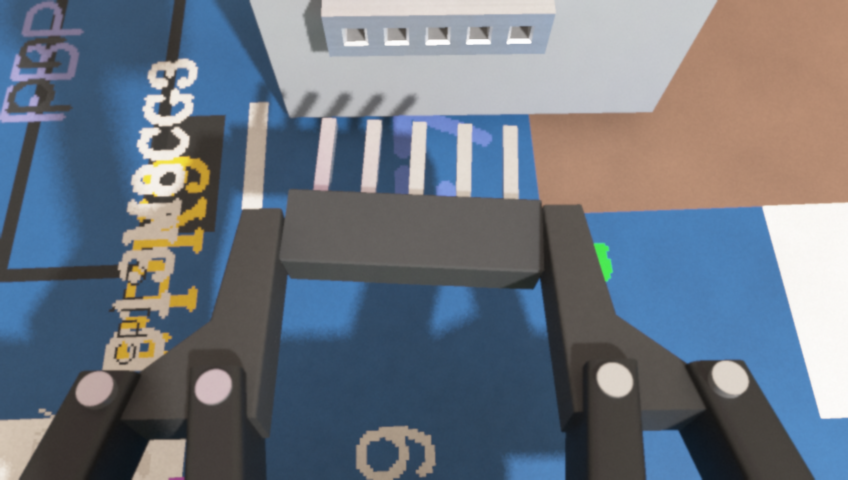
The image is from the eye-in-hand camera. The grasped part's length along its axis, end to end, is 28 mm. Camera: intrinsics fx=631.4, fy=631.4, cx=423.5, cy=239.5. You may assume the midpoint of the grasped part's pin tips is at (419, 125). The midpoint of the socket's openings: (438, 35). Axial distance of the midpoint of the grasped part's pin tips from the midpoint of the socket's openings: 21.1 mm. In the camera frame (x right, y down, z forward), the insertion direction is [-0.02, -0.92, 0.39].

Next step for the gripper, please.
Swing the grasped part's tail end 3.6° to the right, pivoting on its leading end. Move the grasped part 3.8 mm to the right and 1.3 mm further from the camera. Then guide it straight in.
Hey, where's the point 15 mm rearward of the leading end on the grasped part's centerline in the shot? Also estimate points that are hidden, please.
(415, 201)
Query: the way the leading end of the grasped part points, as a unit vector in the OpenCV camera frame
[0.04, -0.92, 0.39]
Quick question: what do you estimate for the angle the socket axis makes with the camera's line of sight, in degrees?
49.3
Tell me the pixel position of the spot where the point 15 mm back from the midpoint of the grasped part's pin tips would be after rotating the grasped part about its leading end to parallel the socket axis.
(421, 201)
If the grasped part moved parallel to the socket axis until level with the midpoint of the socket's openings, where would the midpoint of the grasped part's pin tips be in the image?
(417, 31)
